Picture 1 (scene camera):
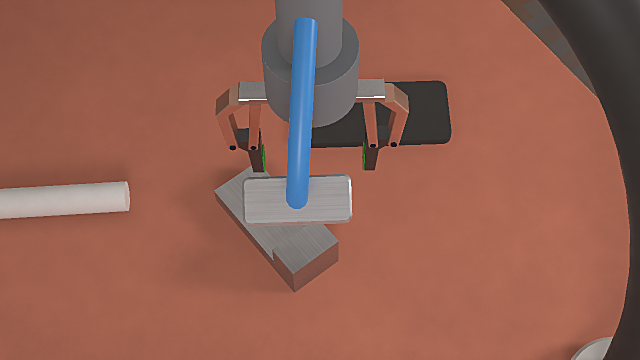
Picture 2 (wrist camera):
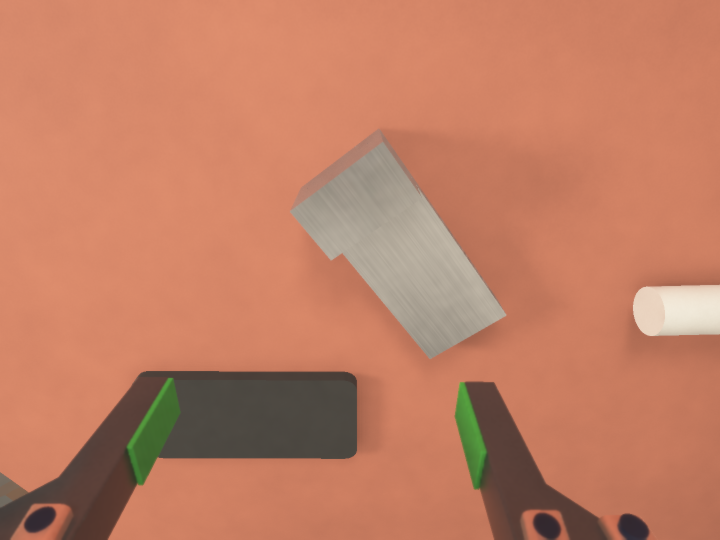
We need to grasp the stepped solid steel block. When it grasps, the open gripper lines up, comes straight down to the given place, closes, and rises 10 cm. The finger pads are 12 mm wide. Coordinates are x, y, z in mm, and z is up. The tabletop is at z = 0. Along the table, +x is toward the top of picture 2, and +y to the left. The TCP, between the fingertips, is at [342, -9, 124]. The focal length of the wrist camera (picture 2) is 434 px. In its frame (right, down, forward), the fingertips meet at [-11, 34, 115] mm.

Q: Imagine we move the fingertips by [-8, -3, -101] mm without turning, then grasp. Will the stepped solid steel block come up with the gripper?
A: No.

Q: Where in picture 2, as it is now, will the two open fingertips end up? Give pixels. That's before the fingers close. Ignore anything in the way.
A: [266, 262] and [419, 265]

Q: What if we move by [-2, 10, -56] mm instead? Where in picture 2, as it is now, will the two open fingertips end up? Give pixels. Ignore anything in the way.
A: [207, 297] and [401, 300]

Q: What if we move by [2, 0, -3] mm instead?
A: [179, 380] and [455, 384]

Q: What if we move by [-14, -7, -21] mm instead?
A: [232, 383] and [461, 387]
